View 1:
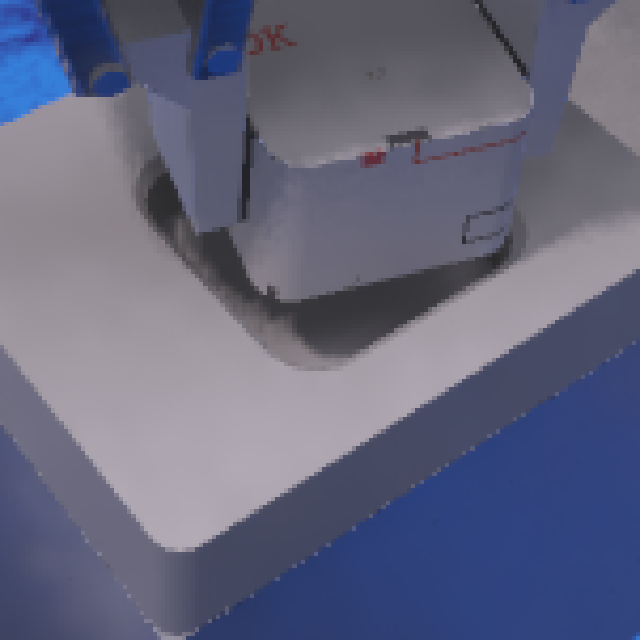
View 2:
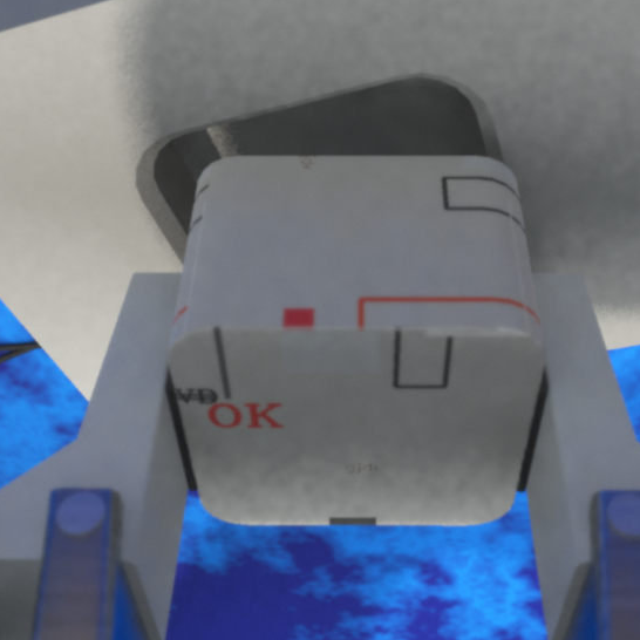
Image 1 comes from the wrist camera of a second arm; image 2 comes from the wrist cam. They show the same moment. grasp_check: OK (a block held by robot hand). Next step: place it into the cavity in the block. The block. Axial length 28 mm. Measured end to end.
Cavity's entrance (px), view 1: (329, 210)
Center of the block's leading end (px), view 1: (343, 179)
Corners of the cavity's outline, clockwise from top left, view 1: (127, 182), (349, 69), (535, 238), (304, 376)
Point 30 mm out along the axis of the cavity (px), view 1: (343, 68)
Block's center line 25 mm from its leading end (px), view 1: (357, 58)
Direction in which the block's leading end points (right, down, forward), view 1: [-0.05, 0.80, 0.60]
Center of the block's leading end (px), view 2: (357, 269)
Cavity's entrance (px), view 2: (344, 238)
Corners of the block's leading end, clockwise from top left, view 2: (192, 154), (522, 154), (490, 361), (225, 361)
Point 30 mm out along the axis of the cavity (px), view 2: (338, 414)
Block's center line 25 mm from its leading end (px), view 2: (356, 421)
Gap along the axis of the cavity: 6 mm
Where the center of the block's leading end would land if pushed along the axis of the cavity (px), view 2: (358, 238)
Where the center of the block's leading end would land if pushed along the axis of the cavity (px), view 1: (340, 206)
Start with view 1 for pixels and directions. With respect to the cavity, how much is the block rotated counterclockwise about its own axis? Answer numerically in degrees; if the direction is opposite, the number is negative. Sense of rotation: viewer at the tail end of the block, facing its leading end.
-17
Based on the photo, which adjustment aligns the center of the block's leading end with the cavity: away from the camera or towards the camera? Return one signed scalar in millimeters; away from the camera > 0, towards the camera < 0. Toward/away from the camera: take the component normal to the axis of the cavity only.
-1
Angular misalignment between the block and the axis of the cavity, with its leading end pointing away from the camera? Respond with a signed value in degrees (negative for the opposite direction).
0
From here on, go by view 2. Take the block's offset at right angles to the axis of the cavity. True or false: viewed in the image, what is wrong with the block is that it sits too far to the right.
True
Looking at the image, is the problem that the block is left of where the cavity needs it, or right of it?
It's right of it.
